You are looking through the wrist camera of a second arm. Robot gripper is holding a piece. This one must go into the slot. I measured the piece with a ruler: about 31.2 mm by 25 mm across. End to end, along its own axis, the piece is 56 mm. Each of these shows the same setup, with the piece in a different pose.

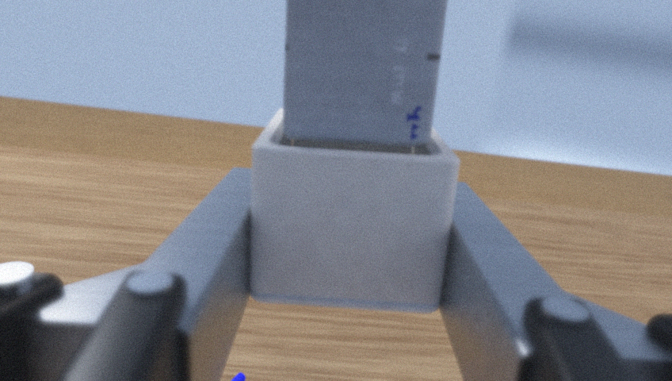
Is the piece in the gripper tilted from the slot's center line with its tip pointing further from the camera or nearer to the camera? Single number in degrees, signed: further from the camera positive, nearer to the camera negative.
0
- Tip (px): (354, 125)
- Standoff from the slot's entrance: 0.6 mm

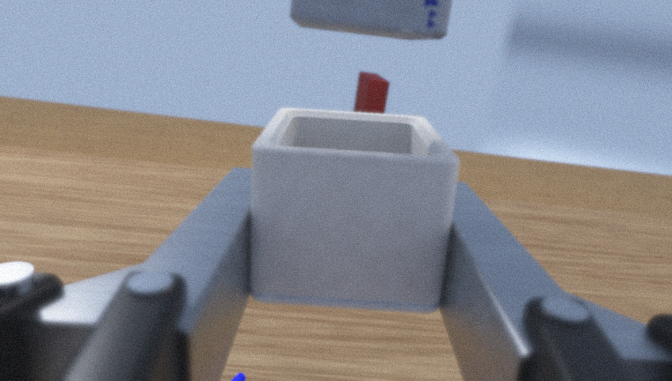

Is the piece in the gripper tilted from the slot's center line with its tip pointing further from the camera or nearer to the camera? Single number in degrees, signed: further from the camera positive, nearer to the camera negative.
-3
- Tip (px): (361, 32)
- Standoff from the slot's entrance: 18.0 mm

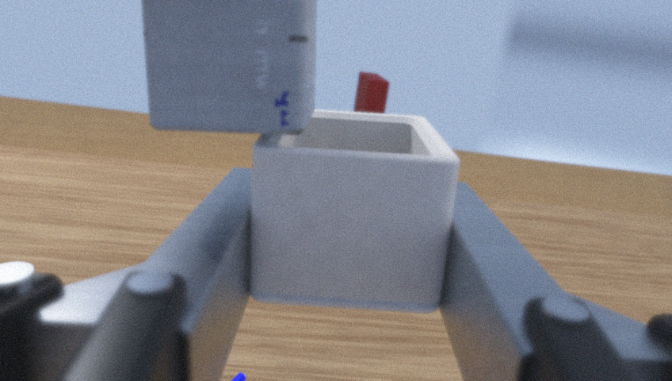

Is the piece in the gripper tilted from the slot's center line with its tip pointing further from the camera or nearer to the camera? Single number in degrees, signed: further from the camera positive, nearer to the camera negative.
-3
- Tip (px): (244, 119)
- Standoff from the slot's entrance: 1.2 mm

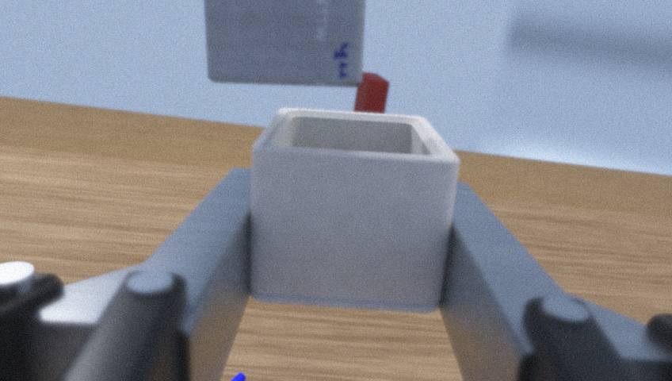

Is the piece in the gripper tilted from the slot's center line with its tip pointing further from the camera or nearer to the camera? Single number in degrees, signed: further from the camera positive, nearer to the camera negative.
1
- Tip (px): (293, 74)
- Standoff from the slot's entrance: 9.7 mm

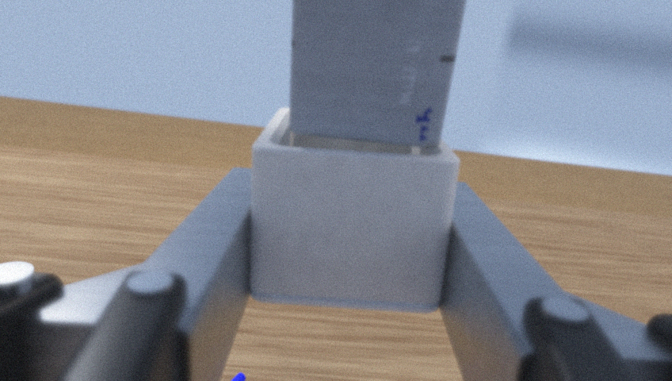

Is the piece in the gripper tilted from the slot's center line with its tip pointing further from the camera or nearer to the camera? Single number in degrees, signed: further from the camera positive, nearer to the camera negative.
10
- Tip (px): (366, 110)
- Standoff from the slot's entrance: 4.1 mm

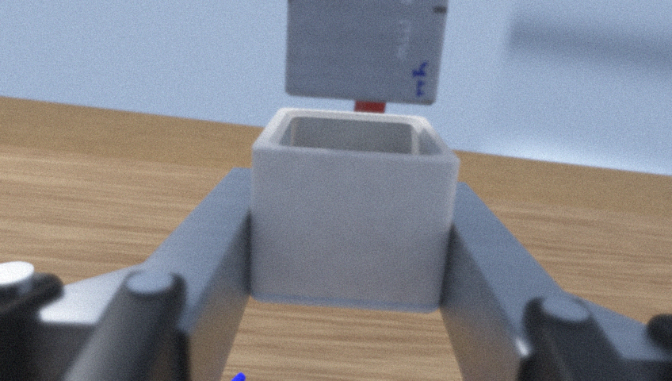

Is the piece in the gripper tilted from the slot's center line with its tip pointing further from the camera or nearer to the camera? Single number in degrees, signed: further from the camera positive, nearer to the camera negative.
0
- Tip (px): (357, 89)
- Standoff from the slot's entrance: 7.6 mm

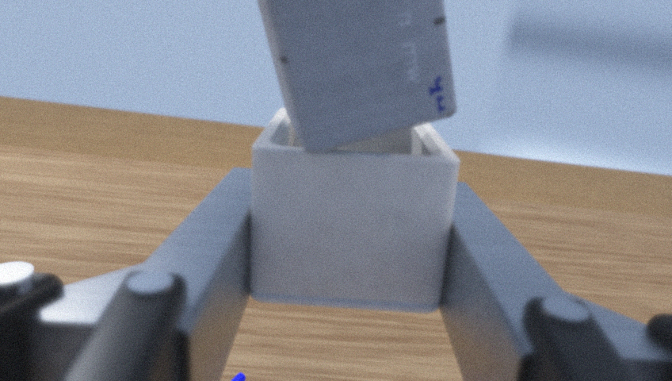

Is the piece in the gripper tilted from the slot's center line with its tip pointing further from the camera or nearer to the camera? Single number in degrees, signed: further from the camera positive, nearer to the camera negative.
6
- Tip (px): (361, 114)
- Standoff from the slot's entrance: 4.0 mm

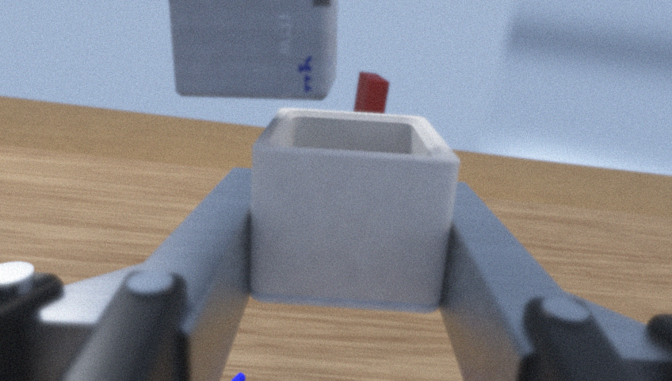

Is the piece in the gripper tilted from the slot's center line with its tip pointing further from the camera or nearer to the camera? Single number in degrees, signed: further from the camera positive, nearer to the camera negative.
0
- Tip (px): (266, 87)
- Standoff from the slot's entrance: 7.0 mm
